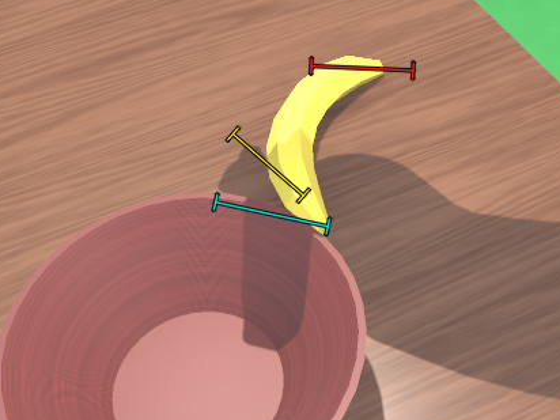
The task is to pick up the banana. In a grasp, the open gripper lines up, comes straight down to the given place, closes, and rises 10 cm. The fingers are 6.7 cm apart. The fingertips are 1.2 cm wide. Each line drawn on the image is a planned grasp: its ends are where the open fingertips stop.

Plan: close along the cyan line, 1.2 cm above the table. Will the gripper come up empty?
Yes
